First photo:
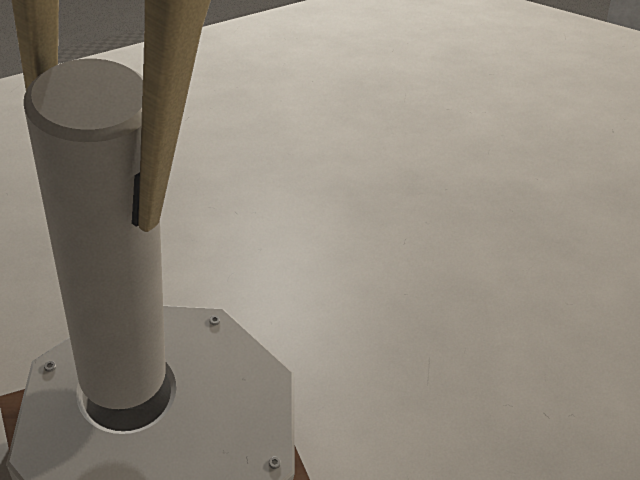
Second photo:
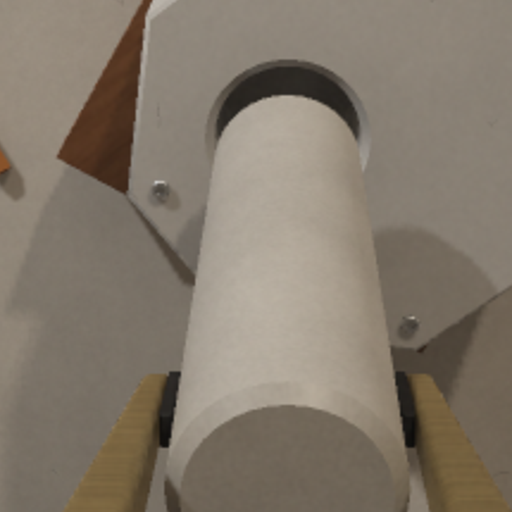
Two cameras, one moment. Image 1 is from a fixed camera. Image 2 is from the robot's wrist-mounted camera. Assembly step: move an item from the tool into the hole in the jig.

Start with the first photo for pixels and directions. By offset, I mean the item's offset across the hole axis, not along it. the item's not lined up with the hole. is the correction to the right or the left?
to the right

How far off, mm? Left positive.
1 mm

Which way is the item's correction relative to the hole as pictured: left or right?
Right
